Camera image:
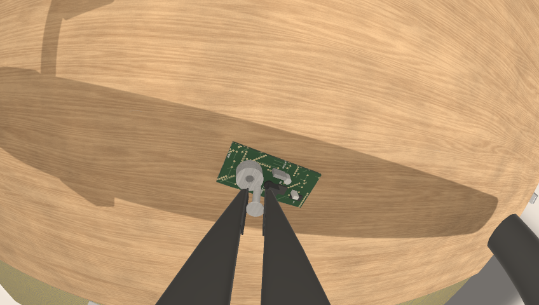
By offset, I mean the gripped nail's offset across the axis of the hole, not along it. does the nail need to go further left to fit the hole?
yes
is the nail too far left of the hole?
no
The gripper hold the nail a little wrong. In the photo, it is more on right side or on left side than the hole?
Right side
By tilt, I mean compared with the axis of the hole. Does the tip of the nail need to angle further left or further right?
Further left
